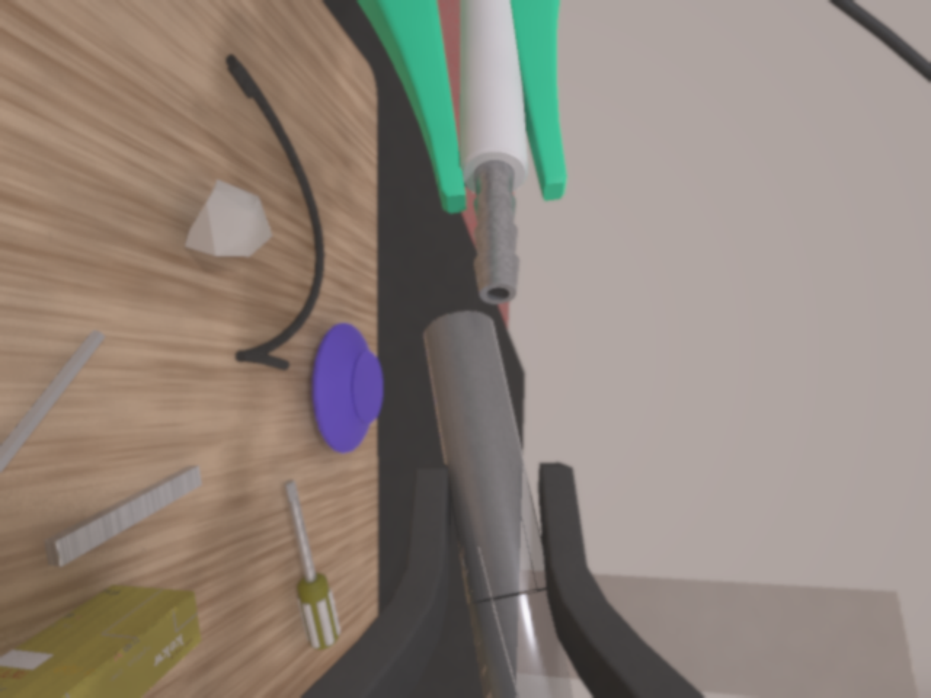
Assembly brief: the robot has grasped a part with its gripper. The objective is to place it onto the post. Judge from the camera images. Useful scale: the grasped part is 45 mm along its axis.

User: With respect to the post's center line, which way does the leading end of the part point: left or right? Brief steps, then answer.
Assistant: Leading end at (458, 328)
30 mm back along its center line: (490, 493)
If it were straight, that would be at (457, 495)
The difference has a component of 32.6 px right
At about 6.38 px/mm, that's 32.6 / 6.38 = 5.1 mm
Its rear end leans asin(5.1 / 30) = 10° that way, so its leading end points left
Answer: left

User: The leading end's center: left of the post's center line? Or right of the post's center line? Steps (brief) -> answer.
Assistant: Leading end at (458, 328), post at (498, 294)
Gap along the axis ≈ 1.2 mm
Pushed straight on, it lands at (458, 323)
Its miss has a component of 40.1 px left
Scale that way ≈ 5.75 px/mm
Offset = 40.1 / 5.75 = 7.0 mm
Answer: left

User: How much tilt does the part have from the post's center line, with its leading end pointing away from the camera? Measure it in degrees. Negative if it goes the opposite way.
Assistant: -2

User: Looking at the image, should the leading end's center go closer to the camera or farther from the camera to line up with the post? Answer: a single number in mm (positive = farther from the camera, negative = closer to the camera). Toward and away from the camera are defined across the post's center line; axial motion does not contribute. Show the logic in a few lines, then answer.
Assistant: Leading end at (458, 328), post at (498, 294)
Gap along the axis ≈ 1.2 mm
Pushed straight on, it lands at (458, 323)
Its miss has a component of 28.5 px farther from the camera
Scale that way ≈ 3.08 px/mm
Offset = 28.5 / 3.08 = 9.3 mm
Answer: -9.3

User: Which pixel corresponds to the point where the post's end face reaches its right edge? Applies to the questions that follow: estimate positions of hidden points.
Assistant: (516, 293)

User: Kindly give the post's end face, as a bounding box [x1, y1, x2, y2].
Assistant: [479, 283, 516, 303]

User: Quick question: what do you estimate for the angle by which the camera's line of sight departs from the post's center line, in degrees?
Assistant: 56 degrees

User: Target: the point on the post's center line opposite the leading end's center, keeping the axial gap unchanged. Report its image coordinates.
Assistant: (498, 300)

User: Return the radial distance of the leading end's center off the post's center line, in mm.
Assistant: 11.6 mm

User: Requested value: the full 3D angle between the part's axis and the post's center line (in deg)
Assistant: 10 degrees
